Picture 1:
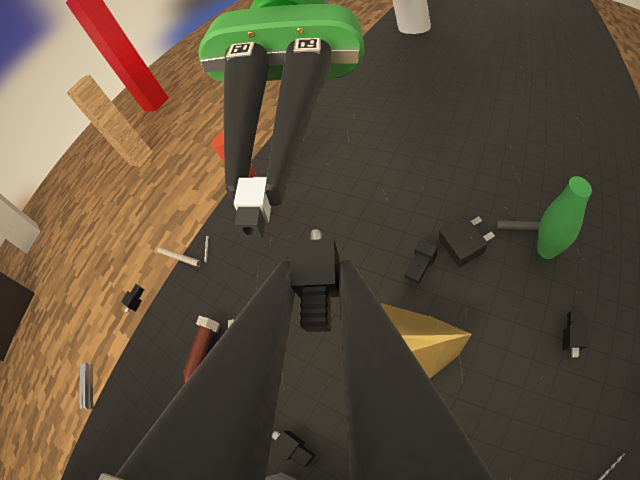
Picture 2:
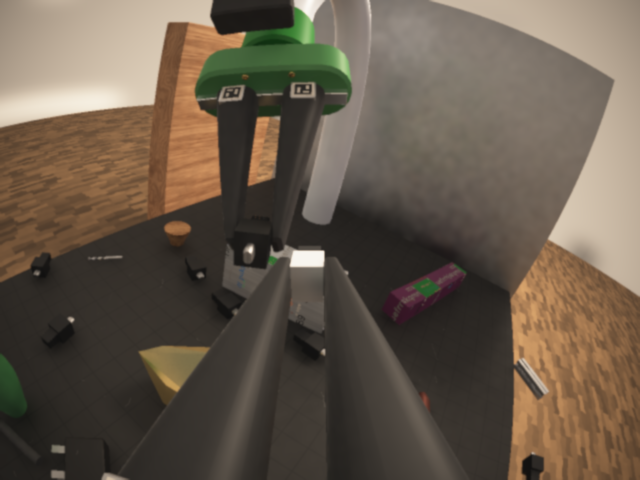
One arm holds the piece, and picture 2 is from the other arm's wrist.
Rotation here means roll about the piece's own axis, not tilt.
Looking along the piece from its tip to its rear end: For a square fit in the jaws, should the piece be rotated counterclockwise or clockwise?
counterclockwise

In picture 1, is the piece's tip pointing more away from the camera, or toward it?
away

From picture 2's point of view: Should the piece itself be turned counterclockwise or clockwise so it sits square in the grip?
counterclockwise

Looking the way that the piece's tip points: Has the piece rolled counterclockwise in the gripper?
yes
